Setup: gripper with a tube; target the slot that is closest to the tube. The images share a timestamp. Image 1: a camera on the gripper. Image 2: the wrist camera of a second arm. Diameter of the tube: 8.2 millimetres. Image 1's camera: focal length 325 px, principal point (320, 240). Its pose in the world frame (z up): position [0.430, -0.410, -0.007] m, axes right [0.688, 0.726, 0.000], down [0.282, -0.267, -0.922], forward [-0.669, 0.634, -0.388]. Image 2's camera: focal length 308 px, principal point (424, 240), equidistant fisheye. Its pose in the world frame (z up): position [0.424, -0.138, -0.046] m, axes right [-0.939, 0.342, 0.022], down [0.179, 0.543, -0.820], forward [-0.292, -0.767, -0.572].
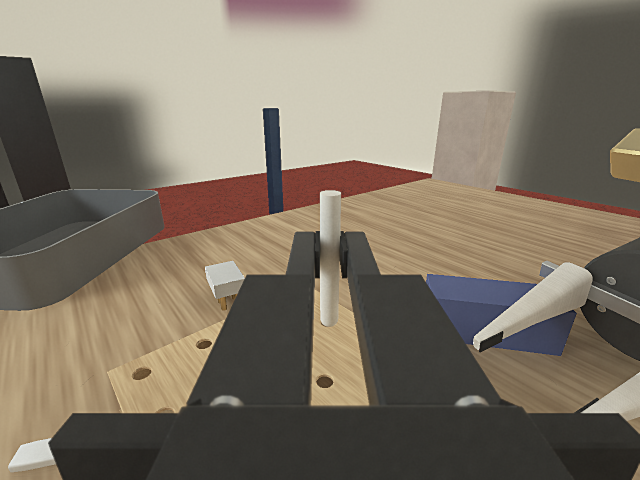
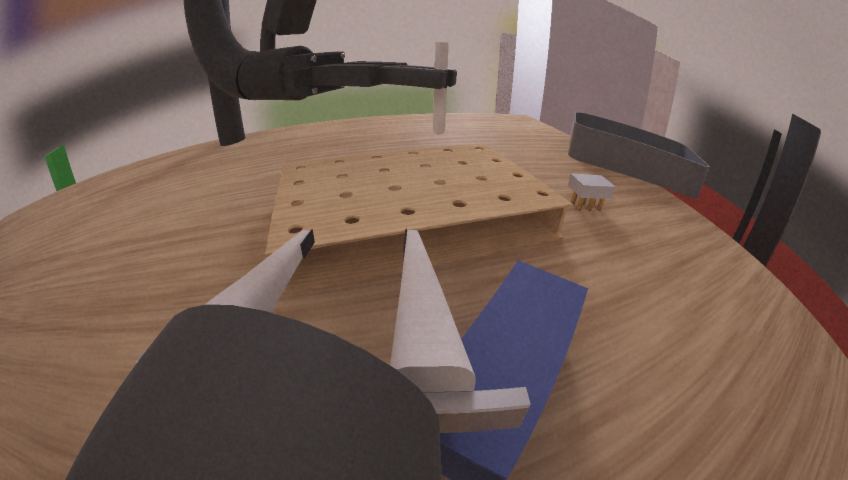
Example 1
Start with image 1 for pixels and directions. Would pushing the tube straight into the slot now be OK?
Not yet. Move the tube 1.8 mm left and 2.0 mm farther from the camera. Then push it straight in.
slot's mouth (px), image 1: (324, 380)
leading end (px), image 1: (329, 324)
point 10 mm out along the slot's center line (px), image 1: (324, 365)
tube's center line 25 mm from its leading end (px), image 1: (329, 276)
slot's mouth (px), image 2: (440, 182)
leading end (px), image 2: (438, 134)
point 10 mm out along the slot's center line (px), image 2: (440, 169)
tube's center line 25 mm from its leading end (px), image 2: (440, 97)
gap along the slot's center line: 35.9 mm
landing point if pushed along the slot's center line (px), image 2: (436, 182)
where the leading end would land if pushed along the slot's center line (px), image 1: (328, 383)
